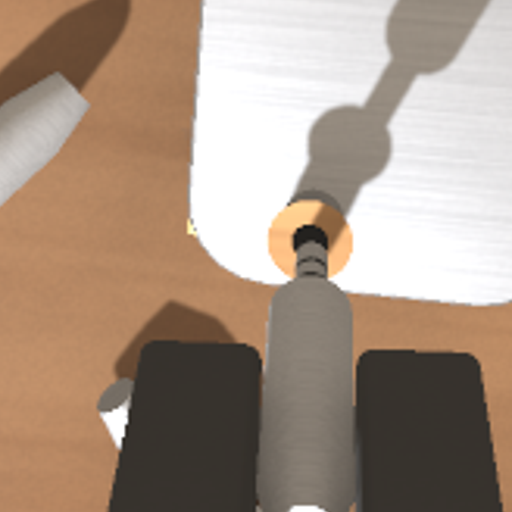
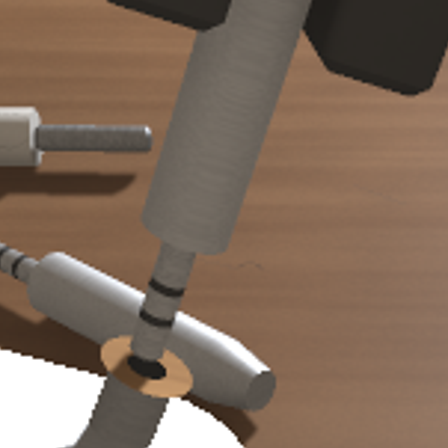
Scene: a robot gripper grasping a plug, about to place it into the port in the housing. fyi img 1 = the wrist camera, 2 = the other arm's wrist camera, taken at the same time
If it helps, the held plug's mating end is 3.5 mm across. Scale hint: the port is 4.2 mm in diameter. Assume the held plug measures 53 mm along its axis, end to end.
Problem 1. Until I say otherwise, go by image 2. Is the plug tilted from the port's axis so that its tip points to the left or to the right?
right
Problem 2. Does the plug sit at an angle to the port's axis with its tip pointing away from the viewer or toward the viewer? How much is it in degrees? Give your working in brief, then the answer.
Tip at (144, 354)
30 mm back along its center line: (235, 75)
If it were straight, that would be at (252, 93)
The difference has a component of 9.9 px away from the viewer
At about 4.1 px/mm, that's 9.9 / 4.1 = 2.4 mm
Its back end leans asin(2.4 / 30) = 5° that way, so its tip points toward the viewer
Answer: toward, 5 degrees
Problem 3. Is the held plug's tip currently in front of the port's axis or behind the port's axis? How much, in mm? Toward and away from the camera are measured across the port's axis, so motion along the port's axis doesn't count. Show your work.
Image 2: tip at (144, 354), port at (147, 367)
Image 1: tip at (311, 254), port at (309, 241)
Let g be the gap along the axis, d the offset away from image 2's camera, and s the offset to the right in image 2
s ≈ -0.7 mm
In image 2 it looks 1.1 mm out along the axis: 0.85 g + 0.52 d = 1.1
In image 1 it looks 1.4 mm out along the axis: 0.34 g + 0.92 d - 0.21 s = 1.4
Solving: g = 0.6 mm, d = 1.1 mm
Answer: behind, 1.1 mm
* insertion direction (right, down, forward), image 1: [0.12, -0.22, 0.97]
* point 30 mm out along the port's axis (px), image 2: (254, 106)
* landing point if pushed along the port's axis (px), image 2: (143, 359)
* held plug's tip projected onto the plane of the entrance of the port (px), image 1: (312, 252)
